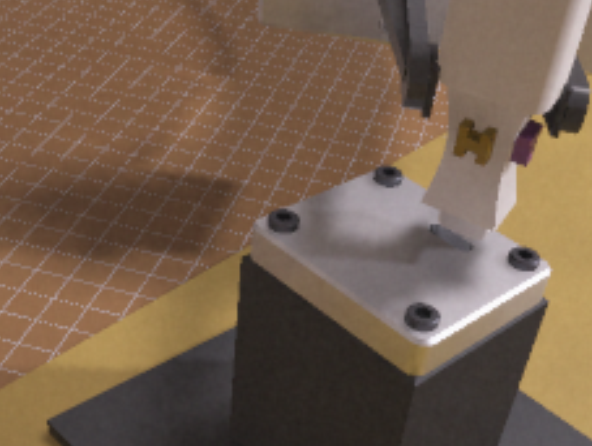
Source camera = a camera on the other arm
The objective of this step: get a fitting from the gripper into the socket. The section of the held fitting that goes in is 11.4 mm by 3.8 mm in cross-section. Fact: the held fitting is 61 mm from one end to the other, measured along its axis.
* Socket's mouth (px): (450, 237)
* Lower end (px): (461, 228)
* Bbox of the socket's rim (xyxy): [427, 224, 472, 251]
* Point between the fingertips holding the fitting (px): (496, 103)
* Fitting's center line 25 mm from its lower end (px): (487, 128)
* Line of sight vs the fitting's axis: 53°
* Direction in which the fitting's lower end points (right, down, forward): [-0.09, 0.68, 0.73]
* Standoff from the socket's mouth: 2.5 mm
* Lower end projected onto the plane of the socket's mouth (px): (459, 238)

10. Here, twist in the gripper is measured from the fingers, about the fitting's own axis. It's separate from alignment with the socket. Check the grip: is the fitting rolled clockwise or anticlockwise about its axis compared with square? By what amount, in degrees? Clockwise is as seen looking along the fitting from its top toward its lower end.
Clockwise, 25°

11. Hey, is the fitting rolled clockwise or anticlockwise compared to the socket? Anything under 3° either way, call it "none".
Anticlockwise

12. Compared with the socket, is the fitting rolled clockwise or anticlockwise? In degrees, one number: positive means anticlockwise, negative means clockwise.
+17

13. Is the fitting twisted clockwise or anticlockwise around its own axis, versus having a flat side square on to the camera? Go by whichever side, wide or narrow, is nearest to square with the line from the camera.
Clockwise

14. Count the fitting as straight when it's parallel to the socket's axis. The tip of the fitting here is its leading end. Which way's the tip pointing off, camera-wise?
Away from the camera.

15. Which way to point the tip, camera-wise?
Toward the camera.

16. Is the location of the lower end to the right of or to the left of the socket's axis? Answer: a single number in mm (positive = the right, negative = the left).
+2.0

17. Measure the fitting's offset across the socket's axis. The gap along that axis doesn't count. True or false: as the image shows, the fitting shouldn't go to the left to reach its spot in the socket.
False

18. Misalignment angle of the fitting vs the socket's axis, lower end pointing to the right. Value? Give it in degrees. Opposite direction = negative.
0
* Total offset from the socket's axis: 2.1 mm
